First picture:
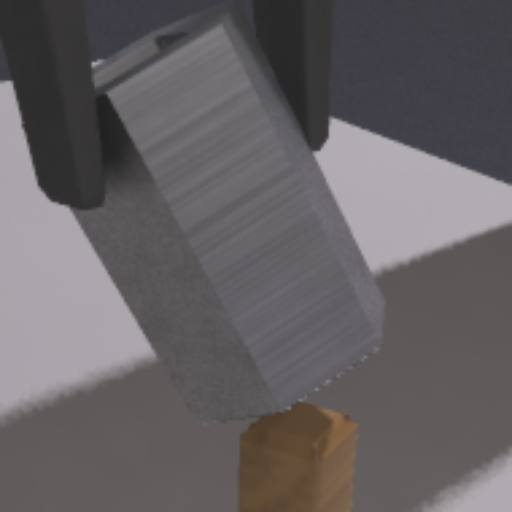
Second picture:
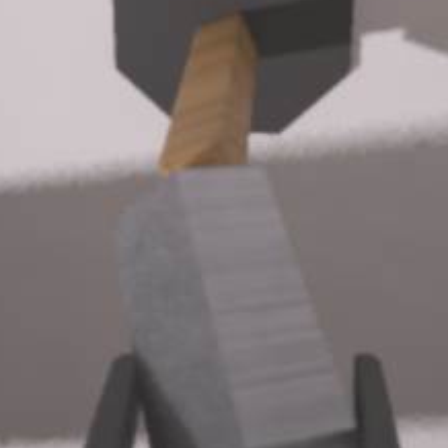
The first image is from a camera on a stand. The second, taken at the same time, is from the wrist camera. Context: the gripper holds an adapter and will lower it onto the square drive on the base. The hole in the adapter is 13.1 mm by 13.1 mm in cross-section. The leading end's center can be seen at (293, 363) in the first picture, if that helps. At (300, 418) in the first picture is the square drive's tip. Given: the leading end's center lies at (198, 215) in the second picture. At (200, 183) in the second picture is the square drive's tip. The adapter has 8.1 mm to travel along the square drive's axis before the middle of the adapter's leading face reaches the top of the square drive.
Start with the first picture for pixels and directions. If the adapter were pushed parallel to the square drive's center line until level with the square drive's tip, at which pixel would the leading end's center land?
(290, 415)
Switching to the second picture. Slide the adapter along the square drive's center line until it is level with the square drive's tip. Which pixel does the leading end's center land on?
(203, 190)
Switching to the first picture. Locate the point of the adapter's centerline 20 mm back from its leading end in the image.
(222, 232)
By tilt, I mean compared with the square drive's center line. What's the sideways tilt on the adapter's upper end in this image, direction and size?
Left, 30°
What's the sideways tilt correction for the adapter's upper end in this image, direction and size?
Right, 30°
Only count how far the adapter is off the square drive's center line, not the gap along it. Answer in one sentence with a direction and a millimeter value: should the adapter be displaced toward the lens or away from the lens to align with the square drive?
It should be displaced 0.7 mm toward the lens.
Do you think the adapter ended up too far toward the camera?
No
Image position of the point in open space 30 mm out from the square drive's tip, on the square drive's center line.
(311, 210)
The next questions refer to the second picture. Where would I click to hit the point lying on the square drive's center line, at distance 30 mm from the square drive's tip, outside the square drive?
(180, 292)
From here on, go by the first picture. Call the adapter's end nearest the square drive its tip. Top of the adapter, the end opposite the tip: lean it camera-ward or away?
Camera-ward
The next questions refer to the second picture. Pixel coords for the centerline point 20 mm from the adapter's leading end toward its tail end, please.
(227, 323)
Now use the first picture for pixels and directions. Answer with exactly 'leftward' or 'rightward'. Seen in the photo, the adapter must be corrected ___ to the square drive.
rightward
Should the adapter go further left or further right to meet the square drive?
right
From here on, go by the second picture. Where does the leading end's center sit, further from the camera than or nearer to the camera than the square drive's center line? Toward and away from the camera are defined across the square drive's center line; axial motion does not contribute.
Further
